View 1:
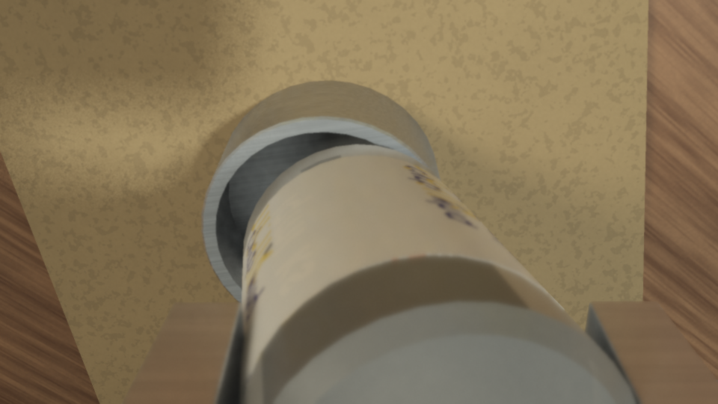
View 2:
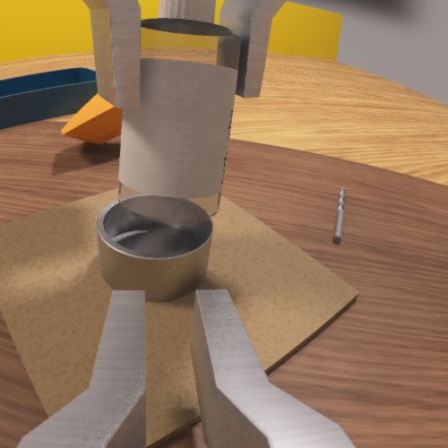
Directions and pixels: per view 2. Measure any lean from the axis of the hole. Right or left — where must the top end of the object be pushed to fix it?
It must be pushed to the left.
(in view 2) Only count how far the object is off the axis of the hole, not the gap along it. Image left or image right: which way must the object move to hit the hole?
Image left
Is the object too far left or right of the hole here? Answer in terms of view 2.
right
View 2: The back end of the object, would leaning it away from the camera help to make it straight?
No
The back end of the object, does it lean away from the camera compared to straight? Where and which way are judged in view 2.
Yes
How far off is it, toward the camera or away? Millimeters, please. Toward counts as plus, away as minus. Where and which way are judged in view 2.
-2 mm
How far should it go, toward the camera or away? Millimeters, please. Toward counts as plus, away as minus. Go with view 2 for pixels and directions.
+2 mm
